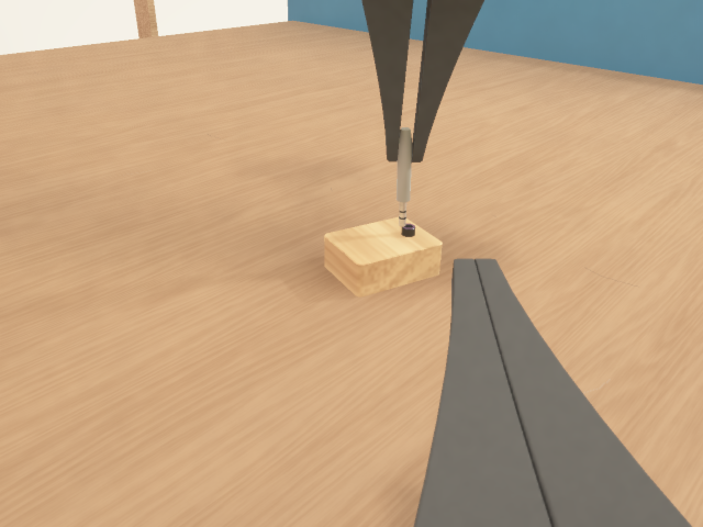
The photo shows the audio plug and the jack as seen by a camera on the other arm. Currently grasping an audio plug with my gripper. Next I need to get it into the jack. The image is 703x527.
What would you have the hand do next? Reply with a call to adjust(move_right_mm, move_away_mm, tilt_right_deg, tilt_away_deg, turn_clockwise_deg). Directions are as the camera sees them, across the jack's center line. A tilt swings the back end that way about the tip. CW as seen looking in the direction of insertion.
adjust(3.1, 0.4, 1, 2, 0)
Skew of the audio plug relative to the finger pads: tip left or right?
right
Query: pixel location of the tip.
(402, 225)
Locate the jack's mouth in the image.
(408, 226)
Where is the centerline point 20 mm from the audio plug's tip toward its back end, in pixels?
(403, 187)
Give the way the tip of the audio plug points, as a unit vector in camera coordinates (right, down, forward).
[0.01, 0.86, 0.51]
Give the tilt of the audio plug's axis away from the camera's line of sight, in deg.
63
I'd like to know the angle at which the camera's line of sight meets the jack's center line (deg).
65
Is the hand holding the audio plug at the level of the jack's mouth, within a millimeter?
yes
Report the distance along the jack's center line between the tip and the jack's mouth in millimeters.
0.2 mm
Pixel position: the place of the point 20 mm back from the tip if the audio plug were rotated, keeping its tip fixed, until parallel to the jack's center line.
(404, 187)
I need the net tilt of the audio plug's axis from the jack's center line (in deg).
2
